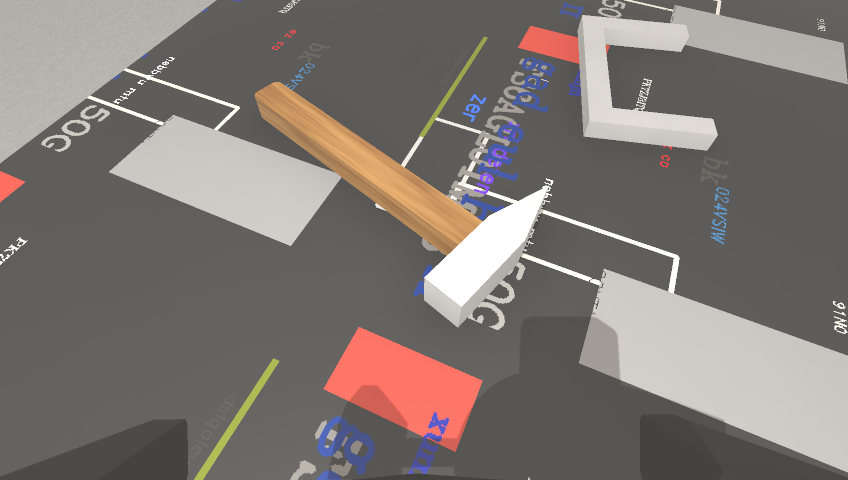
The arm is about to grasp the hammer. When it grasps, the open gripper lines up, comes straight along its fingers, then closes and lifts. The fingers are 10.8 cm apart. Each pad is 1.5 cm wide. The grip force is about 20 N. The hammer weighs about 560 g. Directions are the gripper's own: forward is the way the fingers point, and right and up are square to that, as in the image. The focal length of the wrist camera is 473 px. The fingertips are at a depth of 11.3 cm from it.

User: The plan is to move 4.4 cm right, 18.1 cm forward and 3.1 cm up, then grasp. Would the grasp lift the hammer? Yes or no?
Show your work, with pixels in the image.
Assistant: Open fingertips: (399, 268) and (572, 267)
Their height above the table: 0.9 cm
Way in: clear.
The fingers overlap it by 2.7 cm from their tips.
Width at the pads: 5.3 cm
Once gripped, the pads press on it head-on.
Weight: about 560 g
Center of mass: (469, 244)
The pads can hold that.
Answer: Yes
